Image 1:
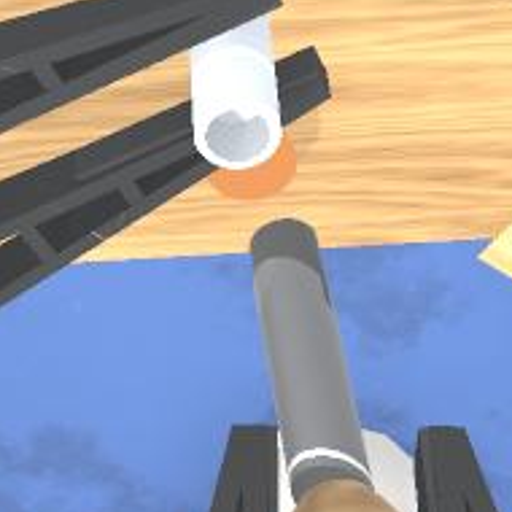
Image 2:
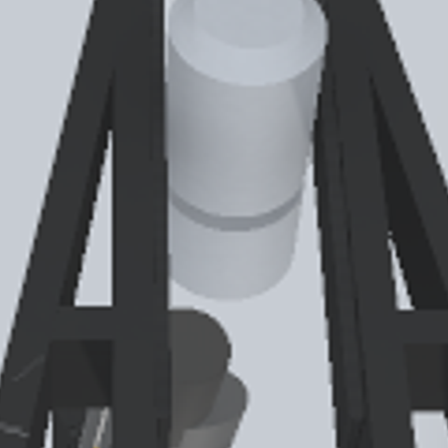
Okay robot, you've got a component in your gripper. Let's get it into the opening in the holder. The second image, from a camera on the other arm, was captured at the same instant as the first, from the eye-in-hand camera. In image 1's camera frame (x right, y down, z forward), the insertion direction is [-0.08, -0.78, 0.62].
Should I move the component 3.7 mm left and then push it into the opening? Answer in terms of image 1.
No. Swing the component's back end 4.3° left and 5.9° towards the camera, pivoting on its tip. Then make that move, and guide it straight in.
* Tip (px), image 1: (282, 241)
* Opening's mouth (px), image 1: (237, 136)
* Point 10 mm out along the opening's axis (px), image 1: (242, 195)
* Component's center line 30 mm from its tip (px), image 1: (332, 485)
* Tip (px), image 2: (187, 344)
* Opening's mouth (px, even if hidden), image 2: (224, 246)
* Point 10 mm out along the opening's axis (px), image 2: (216, 327)
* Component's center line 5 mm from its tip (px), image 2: (176, 377)
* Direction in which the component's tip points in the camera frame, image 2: [0.15, -0.63, -0.76]
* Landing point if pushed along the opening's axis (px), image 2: (199, 208)
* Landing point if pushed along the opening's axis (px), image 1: (271, 135)
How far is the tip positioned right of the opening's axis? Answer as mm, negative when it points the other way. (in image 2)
-2.0
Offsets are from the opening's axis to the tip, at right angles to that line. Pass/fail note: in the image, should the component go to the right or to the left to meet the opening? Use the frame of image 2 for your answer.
To the right
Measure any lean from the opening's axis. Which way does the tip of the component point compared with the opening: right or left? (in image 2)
Right
